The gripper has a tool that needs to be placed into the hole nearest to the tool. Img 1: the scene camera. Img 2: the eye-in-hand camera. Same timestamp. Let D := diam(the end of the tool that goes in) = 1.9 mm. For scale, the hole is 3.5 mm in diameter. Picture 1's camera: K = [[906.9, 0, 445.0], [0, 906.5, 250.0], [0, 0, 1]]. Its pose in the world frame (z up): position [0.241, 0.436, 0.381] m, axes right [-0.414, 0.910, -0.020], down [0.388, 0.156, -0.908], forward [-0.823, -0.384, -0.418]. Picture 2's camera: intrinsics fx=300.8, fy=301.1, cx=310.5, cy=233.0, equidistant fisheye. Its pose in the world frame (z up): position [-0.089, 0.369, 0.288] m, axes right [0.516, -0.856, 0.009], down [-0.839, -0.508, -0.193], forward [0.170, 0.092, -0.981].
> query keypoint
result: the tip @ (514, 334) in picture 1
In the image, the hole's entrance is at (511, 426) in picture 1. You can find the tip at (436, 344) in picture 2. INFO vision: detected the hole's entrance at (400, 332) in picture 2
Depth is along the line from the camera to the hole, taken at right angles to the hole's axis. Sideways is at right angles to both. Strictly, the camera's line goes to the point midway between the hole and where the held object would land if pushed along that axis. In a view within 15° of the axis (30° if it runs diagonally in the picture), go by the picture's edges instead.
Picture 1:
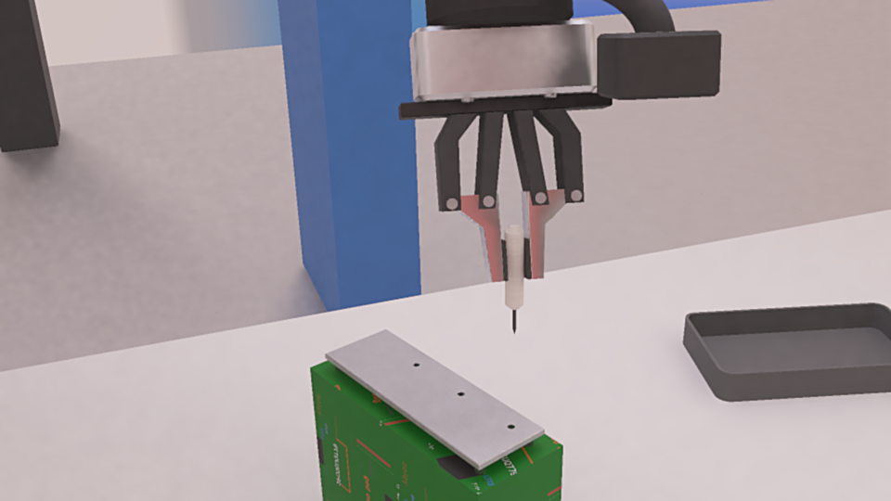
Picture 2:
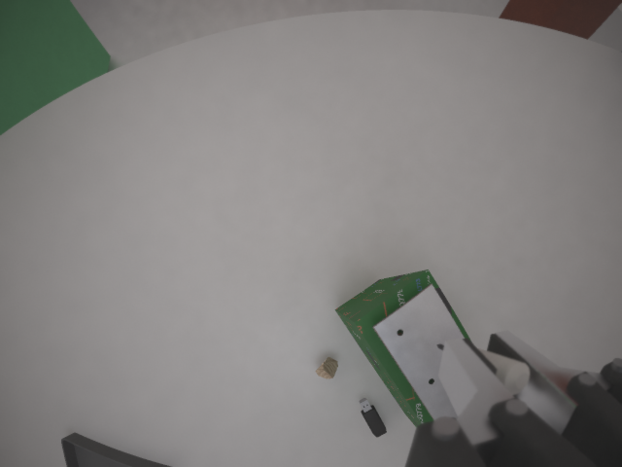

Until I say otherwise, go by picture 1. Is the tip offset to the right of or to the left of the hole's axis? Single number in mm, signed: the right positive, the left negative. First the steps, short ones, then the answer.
Tip at (514, 334), hole at (511, 426)
Gap along the axis ≈ 49.6 mm
Pushed straight in, it lands at (513, 428)
Its miss has a component of 2.1 px to the right
Scale that way ≈ 2.18 px/mm
Offset = 2.1 / 2.18 = 1.0 mm
=> 1.0
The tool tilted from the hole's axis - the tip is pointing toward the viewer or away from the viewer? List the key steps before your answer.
Tip at (514, 334)
50 mm back along its center line: (514, 227)
If it were straight, that would be at (515, 228)
The difference has a component of 1.3 px away from the viewer
At about 0.96 px/mm, that's 1.3 / 0.96 = 1.4 mm
Its tail end leans asin(1.4 / 50) = 2° that way, so its tip points toward the viewer
=> Toward
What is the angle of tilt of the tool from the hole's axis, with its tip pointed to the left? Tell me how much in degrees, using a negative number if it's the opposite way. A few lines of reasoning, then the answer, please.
Tip at (514, 334)
50 mm back along its center line: (514, 227)
If it were straight, that would be at (515, 228)
The difference has a component of 1.7 px to the left
At about 2.42 px/mm, that's 1.7 / 2.42 = 0.7 mm
Its tail end leans asin(0.7 / 50) = 1° that way, so its tip points to the right
=> -1
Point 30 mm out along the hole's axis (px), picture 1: (511, 370)
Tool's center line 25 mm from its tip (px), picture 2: (470, 359)
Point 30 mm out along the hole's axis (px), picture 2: (420, 340)
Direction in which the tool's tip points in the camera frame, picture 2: [-0.02, 0.16, 0.99]
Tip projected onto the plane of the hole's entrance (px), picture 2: (399, 330)
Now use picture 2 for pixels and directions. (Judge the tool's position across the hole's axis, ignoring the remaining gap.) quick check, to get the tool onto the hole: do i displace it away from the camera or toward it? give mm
away from the camera, 1.2 mm
